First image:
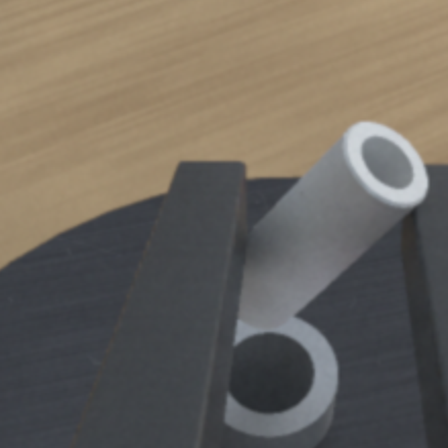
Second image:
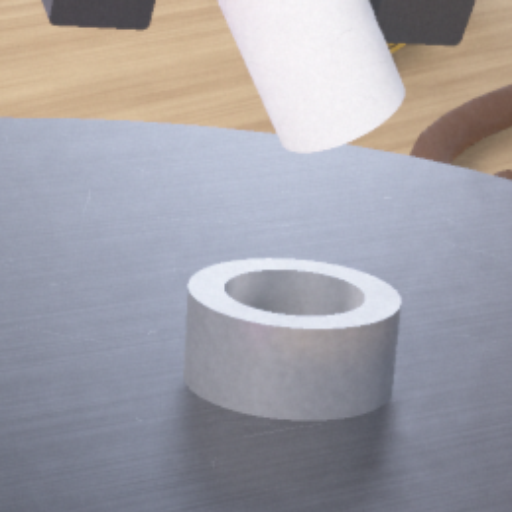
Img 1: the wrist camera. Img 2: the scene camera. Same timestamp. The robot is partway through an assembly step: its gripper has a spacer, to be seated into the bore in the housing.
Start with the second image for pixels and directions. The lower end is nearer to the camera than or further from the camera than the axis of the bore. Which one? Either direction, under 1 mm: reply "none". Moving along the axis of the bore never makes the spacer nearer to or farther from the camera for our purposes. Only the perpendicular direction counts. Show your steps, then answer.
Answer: The second image: lower end at (342, 115), bore at (294, 292)
The first image: lower end at (256, 289), bore at (269, 371)
Let g be the gap along the axis, d the offset away from the second image's camera, and s the offset to the right in the second image
s ≈ 2.9 mm
In the second image it looks 15.1 mm out along the axis: 0.95 g + 0.31 d = 15.1
In the first image it looks 10.3 mm out along the axis: 0.49 g - 0.81 d + 0.32 s = 10.3
Solving: g = 16.4 mm, d = -1.6 mm
=> Nearer
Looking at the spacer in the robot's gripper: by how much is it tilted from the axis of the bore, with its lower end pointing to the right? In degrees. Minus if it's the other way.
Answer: 26
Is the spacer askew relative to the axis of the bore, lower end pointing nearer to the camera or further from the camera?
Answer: Further
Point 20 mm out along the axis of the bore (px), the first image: (273, 290)
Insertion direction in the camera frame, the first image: [-0.06, 0.70, 0.71]
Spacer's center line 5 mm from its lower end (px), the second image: (320, 63)
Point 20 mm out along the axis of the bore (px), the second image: (312, 65)
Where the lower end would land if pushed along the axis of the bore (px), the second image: (327, 300)
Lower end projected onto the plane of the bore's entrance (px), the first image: (254, 355)
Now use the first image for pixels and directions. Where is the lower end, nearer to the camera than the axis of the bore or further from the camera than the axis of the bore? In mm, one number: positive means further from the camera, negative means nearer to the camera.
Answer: 2.5
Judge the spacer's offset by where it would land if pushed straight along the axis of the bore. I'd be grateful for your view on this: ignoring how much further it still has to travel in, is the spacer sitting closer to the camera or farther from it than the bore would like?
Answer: farther
